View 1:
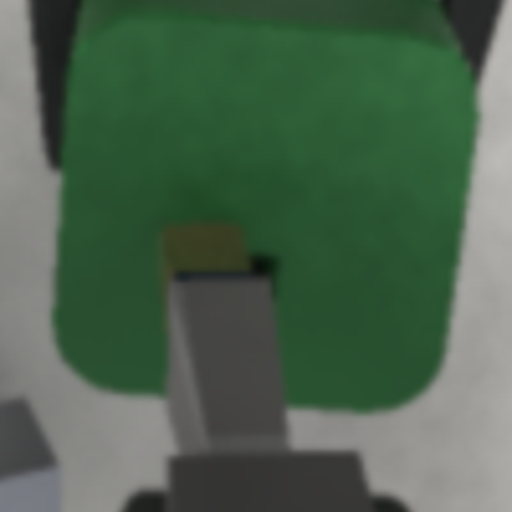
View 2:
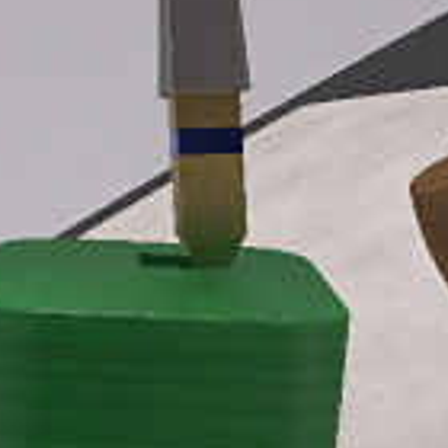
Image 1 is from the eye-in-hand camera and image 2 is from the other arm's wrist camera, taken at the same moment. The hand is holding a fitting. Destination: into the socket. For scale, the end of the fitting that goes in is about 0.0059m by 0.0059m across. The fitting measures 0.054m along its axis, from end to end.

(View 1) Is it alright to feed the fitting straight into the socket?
Not yet. Swing the fitting's tail end 4.8° to the left and 8.4° toward the viewer, pivoting on its leading end. Twist it 3.7° clockwise, as seen from its tail end. Move the fitting 3 mm to the right and 5 mm away from the viewer. Then slide it straight in.
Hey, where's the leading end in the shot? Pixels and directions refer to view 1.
(196, 239)
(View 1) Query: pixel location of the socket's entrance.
(235, 290)
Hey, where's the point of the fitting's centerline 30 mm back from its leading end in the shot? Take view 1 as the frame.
(239, 459)
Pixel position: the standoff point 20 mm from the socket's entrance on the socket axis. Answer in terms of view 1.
(241, 397)
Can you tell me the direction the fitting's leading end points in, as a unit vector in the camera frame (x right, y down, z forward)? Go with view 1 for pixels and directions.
[-0.06, -0.59, 0.81]
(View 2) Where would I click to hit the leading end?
(212, 266)
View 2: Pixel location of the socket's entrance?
(172, 261)
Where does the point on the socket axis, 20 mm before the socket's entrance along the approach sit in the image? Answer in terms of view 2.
(183, 49)
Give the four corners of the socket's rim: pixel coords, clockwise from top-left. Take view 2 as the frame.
(138, 253), (203, 256), (208, 269), (139, 266)
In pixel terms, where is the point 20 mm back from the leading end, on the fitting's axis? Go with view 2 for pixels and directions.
(200, 49)
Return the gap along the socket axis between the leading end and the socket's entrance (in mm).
0 mm
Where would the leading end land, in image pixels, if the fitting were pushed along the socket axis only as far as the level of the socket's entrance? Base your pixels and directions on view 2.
(211, 271)
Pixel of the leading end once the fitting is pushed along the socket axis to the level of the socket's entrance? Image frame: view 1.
(196, 237)
